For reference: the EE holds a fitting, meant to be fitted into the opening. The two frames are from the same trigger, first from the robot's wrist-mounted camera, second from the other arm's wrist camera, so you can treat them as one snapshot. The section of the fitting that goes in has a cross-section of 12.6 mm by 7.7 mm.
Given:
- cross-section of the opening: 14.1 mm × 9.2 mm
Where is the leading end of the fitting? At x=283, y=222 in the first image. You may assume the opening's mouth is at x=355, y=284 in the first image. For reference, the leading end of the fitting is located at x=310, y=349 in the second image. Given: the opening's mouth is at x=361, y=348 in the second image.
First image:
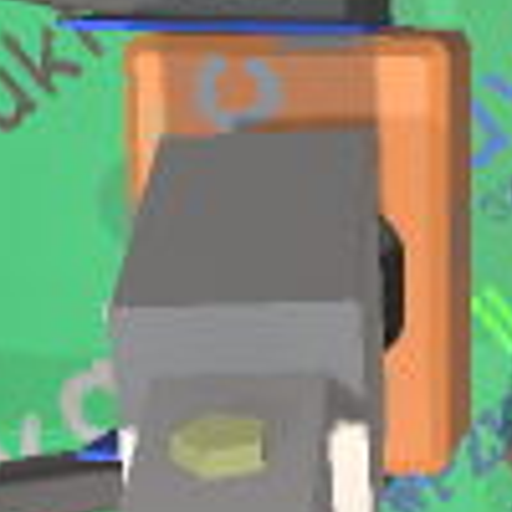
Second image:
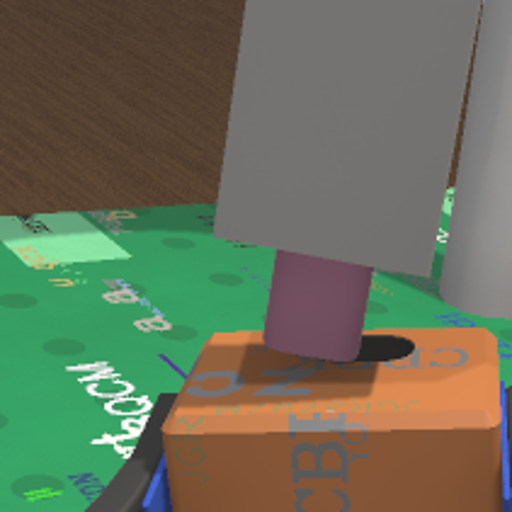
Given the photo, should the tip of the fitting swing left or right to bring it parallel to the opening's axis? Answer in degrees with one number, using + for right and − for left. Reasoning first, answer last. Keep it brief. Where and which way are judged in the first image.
Tip at x=283, y=222
50 mm back along its center line: x=249, y=443
If it were straight, that would be at x=150, y=309
The difference has a component of 90.1 px right
At about 12.69 px/mm, that's 90.1 / 12.69 = 7.1 mm
Its rear end leans asin(7.1 / 50) = 8° that way, so its tip points left
=> +8
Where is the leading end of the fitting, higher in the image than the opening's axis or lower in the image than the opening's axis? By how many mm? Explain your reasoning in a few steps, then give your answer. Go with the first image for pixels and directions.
Tip at x=283, y=222, opening at x=355, y=284
Gap along the axis ≈ 2.5 mm
Pushed straight in, it lands at x=288, y=218
Its miss has a component of 64.6 px up in the image
Scale that way ≈ 10.57 px/mm
Offset = 64.6 / 10.57 = 6.1 mm
=> 6.1 mm higher
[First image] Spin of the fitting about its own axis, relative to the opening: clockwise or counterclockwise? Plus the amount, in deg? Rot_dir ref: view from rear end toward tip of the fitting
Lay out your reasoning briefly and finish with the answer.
Across its tip, its midline runs from x=244, y=223 to x=322, y=221
Matched to the opening, that would run from x=244, y=222 to x=322, y=221
So it's rolled about 1° counterclockwise
=> 1 degree counterclockwise
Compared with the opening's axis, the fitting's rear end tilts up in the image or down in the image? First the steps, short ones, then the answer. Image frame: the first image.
Tip at x=283, y=222
50 mm back along its center line: x=249, y=443
If it were straight, that would be at x=150, y=309
The difference has a component of 135.4 px down in the image
At about 12.83 px/mm, that's 135.4 / 12.83 = 10.6 mm
Its rear end leans asin(10.6 / 50) = 12° that way, so its tip points up in the image
=> down
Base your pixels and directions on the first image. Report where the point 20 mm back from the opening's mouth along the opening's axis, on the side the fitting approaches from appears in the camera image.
x=314, y=319
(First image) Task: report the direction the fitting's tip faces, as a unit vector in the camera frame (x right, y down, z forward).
[0.00, -0.48, 0.87]
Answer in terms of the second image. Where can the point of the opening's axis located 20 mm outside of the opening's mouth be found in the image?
x=353, y=205
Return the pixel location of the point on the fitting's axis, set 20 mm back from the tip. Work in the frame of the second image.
x=335, y=199
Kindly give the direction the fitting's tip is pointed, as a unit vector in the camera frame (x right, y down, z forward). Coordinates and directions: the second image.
[-0.20, 0.94, 0.26]
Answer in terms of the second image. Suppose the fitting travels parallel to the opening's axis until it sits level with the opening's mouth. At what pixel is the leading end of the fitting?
x=311, y=367
